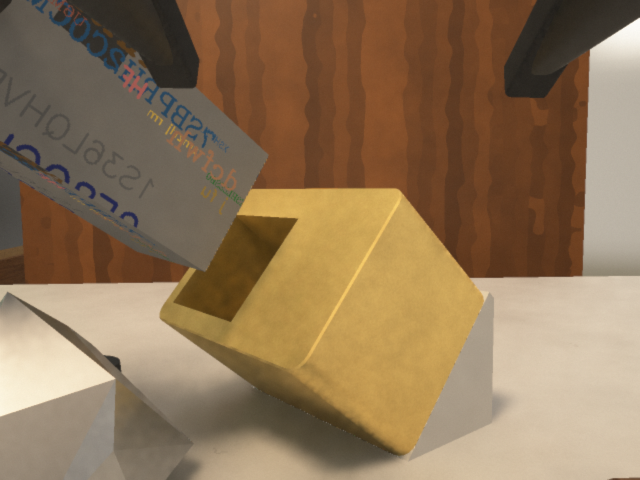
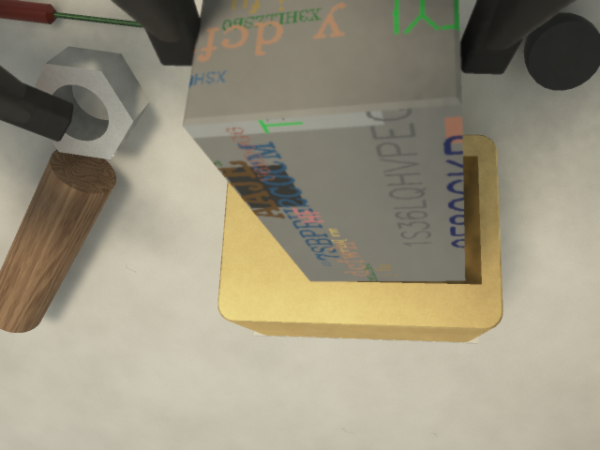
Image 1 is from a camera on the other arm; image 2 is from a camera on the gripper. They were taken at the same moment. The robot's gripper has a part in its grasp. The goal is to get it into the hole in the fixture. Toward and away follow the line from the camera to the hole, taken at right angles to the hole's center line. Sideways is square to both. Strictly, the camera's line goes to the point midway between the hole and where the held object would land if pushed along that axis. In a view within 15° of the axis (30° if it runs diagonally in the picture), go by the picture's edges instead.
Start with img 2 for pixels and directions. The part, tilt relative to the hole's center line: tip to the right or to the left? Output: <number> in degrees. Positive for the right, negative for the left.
6
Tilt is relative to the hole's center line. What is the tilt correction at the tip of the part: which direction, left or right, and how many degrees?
Left, 6°
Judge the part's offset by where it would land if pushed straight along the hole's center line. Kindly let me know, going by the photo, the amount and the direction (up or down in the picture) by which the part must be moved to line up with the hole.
Up, 5 mm
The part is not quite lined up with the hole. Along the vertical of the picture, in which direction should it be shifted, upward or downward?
Upward
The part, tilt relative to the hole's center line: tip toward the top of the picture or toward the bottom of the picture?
Down
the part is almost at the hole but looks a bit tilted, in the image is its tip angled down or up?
its tip is angled down.
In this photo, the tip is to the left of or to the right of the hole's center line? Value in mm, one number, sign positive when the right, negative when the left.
-8
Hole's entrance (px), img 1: (233, 262)
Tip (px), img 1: (201, 206)
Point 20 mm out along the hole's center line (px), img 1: (194, 229)
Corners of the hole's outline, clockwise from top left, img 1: (234, 214), (298, 218), (230, 322), (172, 302)
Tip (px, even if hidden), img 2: (386, 211)
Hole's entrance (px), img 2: (412, 218)
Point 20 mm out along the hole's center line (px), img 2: (414, 200)
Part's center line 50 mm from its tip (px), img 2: (359, 121)
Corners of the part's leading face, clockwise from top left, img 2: (321, 152), (458, 144), (462, 278), (313, 279)
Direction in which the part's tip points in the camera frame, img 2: [0.25, 0.37, 0.90]
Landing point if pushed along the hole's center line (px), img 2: (387, 233)
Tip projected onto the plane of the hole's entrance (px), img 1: (252, 252)
